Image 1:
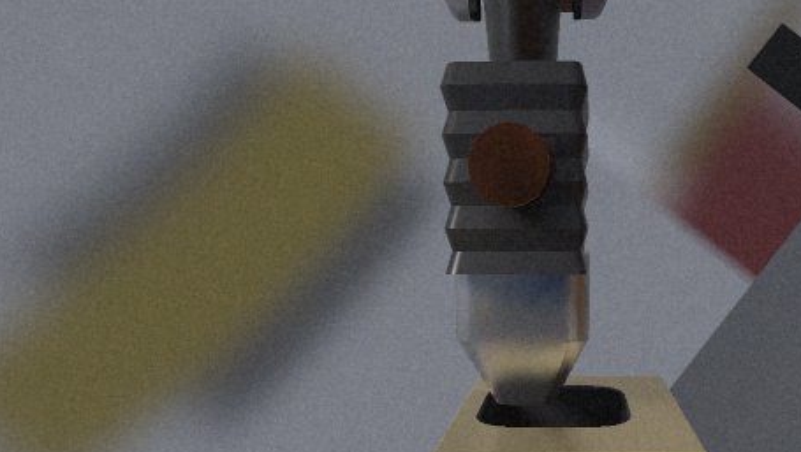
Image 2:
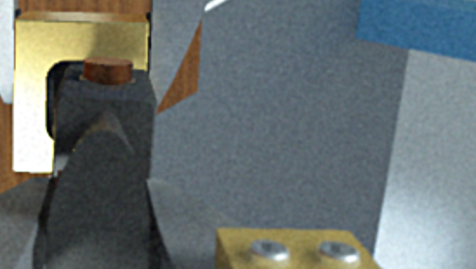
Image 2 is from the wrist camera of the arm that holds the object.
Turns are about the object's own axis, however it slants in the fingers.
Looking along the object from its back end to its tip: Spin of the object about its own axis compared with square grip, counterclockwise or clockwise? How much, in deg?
clockwise, 2°
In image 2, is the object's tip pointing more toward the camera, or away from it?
away
